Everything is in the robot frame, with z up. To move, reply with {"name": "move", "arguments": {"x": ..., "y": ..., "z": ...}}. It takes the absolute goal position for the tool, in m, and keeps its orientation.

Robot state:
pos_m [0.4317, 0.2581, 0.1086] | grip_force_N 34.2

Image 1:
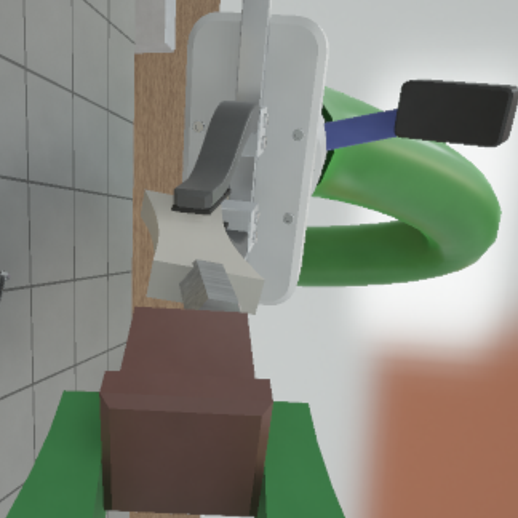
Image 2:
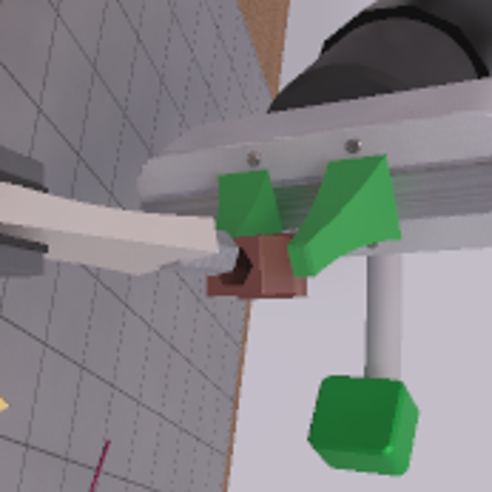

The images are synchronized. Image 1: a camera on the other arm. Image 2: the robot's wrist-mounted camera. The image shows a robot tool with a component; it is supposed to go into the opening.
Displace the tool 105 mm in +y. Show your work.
Now at [0.4317, 0.2581, 0.1086]
Move by [0.0000, 0.1050, 0.0000]
x: 0.4317 + 0.0000 = 0.4317
y: 0.2581 + 0.1050 = 0.3631
z: 0.1086 + 0.0000 = 0.1086
Answer: {"name": "move", "arguments": {"x": 0.4317, "y": 0.3631, "z": 0.1086}}
